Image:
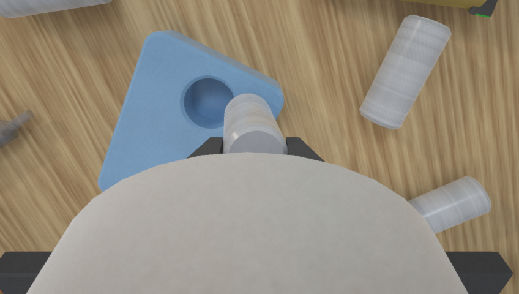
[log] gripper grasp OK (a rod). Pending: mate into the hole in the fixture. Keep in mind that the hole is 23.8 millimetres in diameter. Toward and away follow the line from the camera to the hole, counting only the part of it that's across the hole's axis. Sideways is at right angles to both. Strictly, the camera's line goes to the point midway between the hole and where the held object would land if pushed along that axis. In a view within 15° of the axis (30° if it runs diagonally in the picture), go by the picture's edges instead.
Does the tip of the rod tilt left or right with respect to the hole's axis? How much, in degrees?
5° left

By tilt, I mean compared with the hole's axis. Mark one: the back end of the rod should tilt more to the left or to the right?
left

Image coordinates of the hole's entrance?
(209, 105)

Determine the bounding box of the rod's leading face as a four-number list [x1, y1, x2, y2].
[227, 96, 266, 133]

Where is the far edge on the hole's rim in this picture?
(201, 128)

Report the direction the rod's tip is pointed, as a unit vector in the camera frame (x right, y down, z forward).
[-0.09, -0.37, 0.93]

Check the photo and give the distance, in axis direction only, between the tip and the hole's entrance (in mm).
1.9

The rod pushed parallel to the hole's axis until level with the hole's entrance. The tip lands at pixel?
(247, 114)
